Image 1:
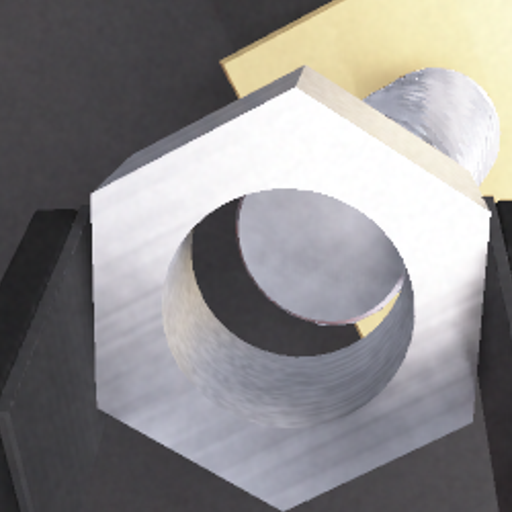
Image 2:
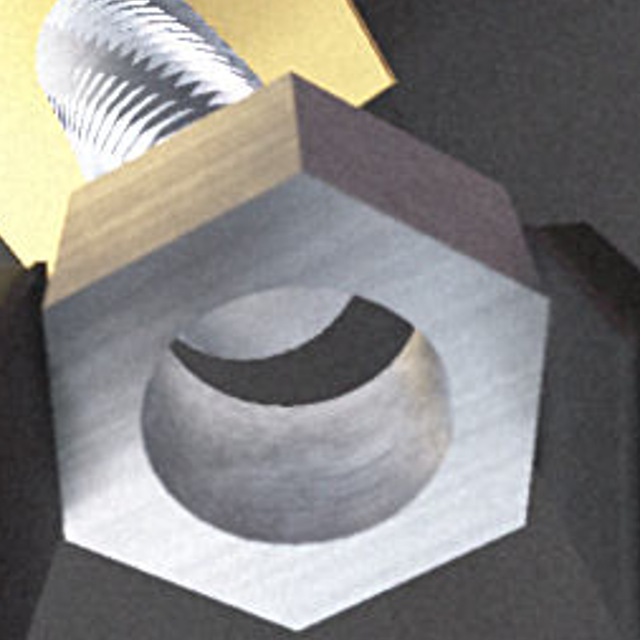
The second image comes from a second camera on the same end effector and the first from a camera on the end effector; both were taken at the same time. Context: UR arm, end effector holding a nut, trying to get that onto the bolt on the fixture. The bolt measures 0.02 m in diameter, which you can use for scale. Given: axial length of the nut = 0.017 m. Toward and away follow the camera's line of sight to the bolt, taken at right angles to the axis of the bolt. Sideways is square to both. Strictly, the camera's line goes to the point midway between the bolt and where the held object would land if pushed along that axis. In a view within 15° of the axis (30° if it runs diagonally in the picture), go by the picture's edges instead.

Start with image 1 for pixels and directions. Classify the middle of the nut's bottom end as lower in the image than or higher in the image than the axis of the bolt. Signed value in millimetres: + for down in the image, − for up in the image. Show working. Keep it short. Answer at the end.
Leading end at (299, 256), bolt at (321, 238)
Gap along the axis ≈ 6.5 mm
Pushed straight on, it lands at (319, 237)
Its miss has a component of 1.0 px up in the image
Scale that way ≈ 9.32 px/mm
Offset = 1.0 / 9.32 = 0.1 mm
=> -0.1
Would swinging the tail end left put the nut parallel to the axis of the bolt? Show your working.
Leading end at (299, 256)
10 mm back along its center line: (293, 286)
If it were straight, that would be at (263, 289)
The difference has a component of 29.0 px right
At about 10.66 px/mm, that's 29.0 / 10.66 = 2.7 mm
Its tail end leans asin(2.7 / 10) = 16° that way, so its leading end points left
=> Yes
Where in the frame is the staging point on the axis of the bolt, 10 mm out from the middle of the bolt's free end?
(288, 268)
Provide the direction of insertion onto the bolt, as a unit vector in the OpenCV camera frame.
[0.25, -0.32, 0.91]
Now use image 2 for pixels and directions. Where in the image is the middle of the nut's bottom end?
(289, 295)
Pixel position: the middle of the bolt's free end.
(263, 259)
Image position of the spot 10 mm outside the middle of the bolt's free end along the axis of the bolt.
(302, 314)
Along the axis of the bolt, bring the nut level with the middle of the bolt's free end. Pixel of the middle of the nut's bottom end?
(264, 260)
